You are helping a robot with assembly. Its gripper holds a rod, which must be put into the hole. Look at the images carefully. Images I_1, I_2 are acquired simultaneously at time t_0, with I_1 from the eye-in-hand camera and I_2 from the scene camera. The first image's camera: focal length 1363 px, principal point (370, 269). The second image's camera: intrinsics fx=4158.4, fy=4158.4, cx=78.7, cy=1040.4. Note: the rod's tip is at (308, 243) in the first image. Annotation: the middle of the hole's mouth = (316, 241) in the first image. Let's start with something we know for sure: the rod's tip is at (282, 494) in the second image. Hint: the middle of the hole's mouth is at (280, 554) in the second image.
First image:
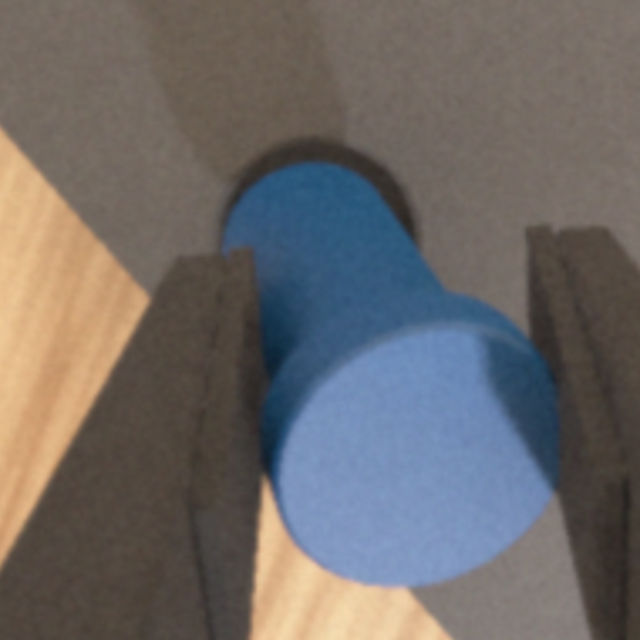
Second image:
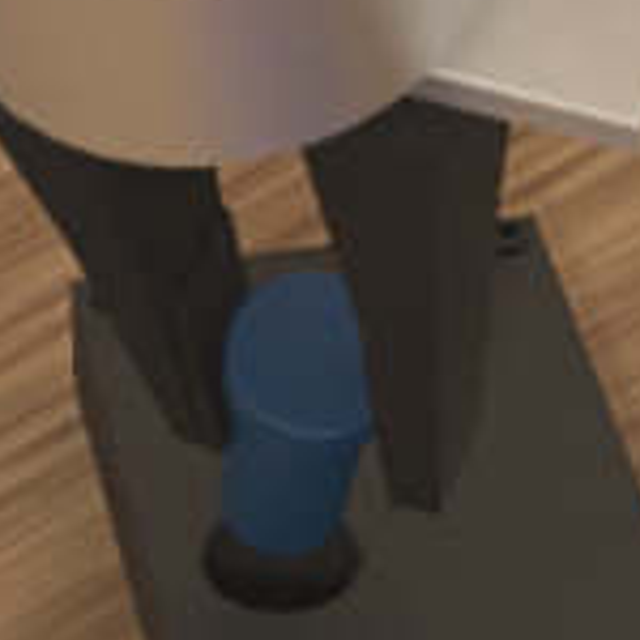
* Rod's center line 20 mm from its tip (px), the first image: (355, 331)
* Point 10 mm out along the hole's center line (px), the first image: (312, 255)
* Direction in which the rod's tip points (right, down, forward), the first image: [-0.26, -0.42, 0.87]
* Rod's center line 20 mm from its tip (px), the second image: (298, 429)
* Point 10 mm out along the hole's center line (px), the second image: (281, 502)
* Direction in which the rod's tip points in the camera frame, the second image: [-0.06, 0.31, 0.95]
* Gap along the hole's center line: 10.2 mm
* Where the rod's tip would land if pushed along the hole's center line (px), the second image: (281, 547)
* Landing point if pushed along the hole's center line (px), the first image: (312, 230)

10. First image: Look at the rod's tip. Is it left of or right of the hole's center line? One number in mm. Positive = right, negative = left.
-0.5

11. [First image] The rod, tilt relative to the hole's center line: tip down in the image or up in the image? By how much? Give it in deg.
16° up

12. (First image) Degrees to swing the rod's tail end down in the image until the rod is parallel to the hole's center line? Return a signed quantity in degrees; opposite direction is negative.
-16

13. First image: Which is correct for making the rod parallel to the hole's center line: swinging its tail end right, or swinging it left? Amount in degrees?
15° left

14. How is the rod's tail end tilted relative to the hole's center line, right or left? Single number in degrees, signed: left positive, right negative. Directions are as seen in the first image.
-15

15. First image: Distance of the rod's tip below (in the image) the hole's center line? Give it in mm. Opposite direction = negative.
-1.2

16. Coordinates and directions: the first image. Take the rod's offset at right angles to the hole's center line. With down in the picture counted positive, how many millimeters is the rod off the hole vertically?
-1.2 mm

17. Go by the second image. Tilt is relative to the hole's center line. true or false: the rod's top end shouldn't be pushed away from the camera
false
